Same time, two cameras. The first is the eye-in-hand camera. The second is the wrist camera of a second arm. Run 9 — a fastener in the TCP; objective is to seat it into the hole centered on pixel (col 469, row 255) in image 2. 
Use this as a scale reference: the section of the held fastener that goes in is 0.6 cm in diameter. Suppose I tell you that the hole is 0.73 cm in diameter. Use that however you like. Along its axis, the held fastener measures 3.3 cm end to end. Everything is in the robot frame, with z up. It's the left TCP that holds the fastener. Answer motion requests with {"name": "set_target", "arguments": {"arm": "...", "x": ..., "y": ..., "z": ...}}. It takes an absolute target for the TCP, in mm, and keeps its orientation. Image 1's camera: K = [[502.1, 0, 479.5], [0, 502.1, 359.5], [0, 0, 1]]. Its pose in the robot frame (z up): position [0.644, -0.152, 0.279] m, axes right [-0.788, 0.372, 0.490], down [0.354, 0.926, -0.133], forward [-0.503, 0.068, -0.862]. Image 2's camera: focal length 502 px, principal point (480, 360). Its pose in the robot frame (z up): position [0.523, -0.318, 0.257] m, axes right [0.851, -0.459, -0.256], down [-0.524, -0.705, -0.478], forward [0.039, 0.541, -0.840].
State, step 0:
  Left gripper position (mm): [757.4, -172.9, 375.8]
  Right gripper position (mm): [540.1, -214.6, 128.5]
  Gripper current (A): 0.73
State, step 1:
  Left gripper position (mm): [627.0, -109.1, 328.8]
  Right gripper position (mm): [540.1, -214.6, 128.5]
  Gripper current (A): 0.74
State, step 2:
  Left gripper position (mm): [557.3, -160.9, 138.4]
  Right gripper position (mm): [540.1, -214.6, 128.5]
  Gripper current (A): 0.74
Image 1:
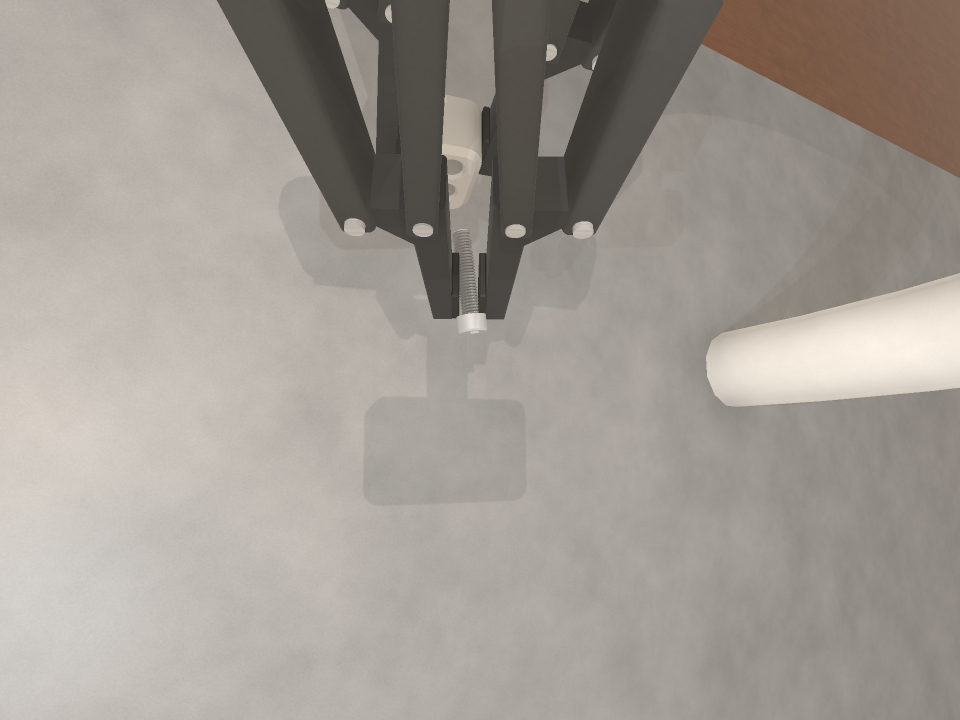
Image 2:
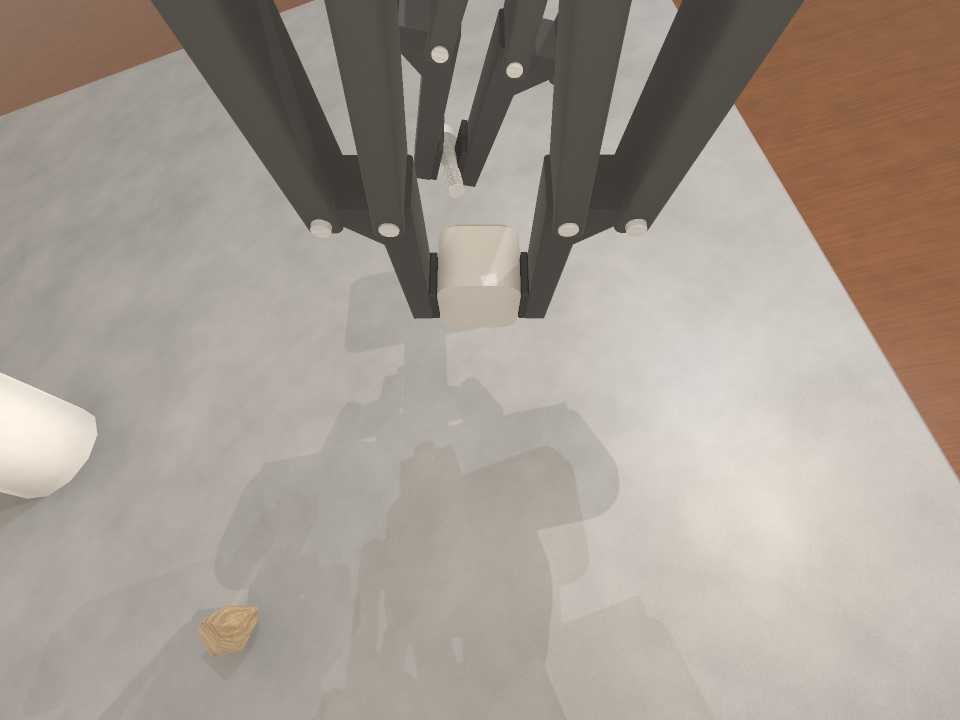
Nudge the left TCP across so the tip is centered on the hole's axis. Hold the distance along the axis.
{"name": "set_target", "arguments": {"arm": "left", "x": 560.1, "y": -160.9, "z": 130.3}}

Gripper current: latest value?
0.74 A

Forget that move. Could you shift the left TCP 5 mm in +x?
{"name": "set_target", "arguments": {"arm": "left", "x": 562.3, "y": -160.9, "z": 138.4}}
